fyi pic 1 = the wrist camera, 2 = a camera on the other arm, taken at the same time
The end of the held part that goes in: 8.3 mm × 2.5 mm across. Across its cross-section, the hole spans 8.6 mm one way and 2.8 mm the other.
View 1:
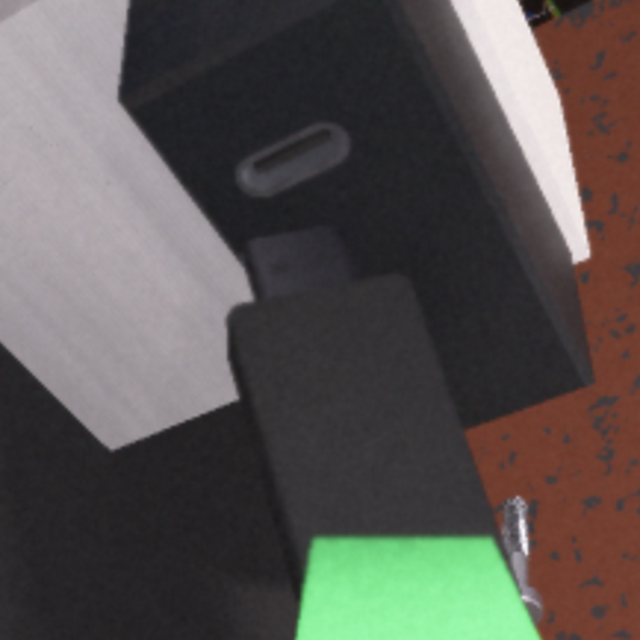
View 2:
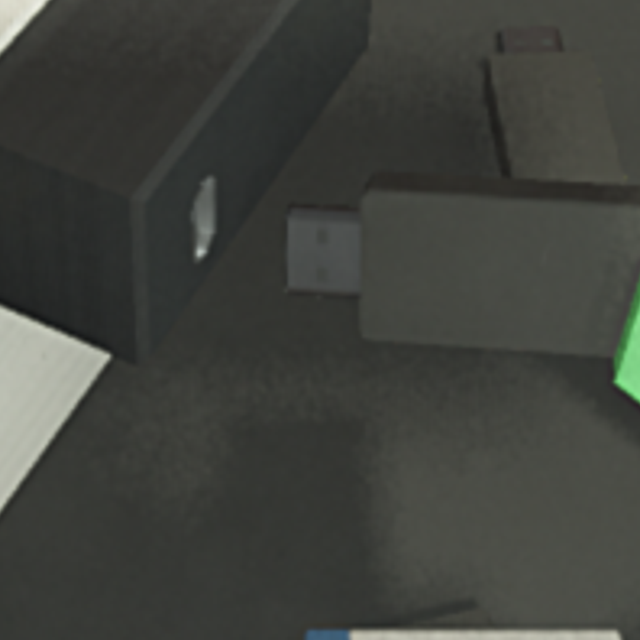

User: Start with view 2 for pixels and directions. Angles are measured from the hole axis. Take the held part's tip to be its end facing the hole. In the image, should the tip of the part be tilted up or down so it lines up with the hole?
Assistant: up
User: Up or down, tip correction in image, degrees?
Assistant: Up 18°
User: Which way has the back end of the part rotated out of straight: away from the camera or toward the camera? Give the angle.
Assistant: Away from the camera, 5°
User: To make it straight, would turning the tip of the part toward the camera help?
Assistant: No
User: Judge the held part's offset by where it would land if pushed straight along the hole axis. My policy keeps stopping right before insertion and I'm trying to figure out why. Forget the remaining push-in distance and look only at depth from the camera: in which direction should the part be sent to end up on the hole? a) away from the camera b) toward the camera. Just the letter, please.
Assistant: b
